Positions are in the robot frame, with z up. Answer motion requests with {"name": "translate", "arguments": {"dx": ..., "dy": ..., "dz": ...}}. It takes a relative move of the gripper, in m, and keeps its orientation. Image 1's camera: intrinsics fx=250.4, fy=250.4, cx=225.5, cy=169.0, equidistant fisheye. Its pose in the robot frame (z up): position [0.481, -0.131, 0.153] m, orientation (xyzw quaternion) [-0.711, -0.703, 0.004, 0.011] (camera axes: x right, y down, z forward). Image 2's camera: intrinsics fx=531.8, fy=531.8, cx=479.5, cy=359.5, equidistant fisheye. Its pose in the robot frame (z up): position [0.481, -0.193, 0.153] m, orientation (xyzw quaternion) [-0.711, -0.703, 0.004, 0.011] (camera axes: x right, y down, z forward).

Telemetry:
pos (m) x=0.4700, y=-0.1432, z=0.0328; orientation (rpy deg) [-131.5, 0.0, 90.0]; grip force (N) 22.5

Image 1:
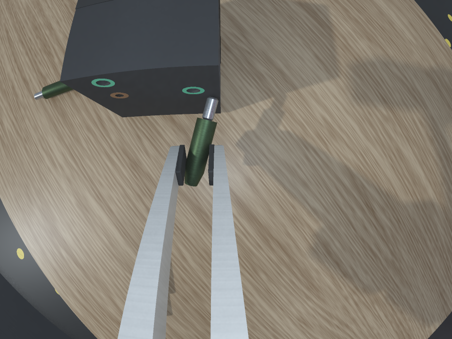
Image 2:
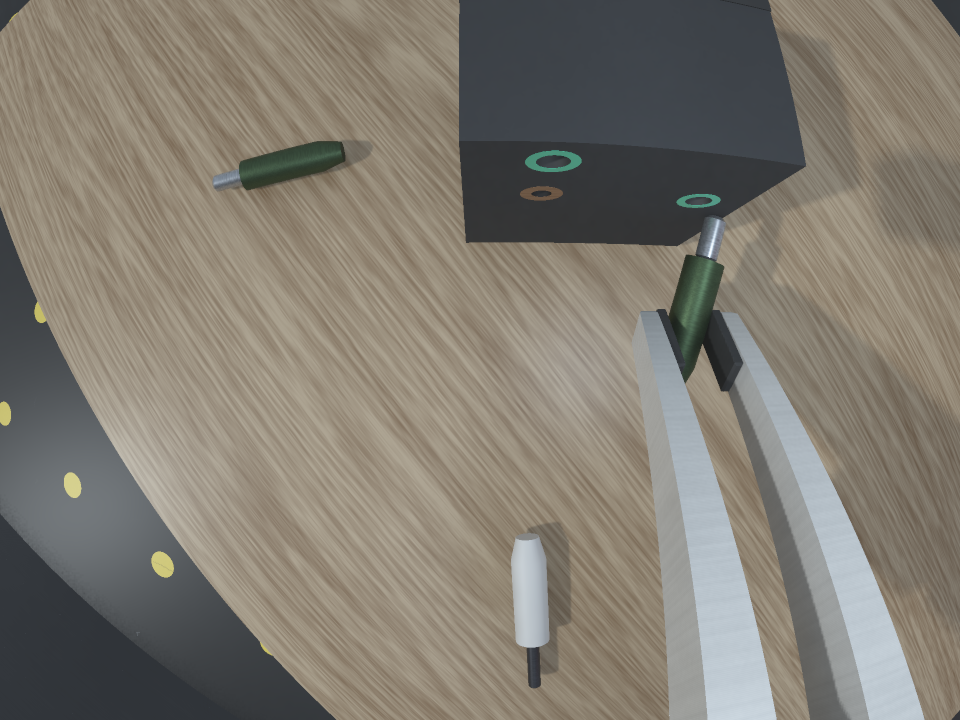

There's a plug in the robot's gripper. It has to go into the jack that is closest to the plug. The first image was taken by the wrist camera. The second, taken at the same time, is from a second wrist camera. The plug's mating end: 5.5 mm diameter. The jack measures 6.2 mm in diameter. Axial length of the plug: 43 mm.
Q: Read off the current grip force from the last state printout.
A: 22.5 N
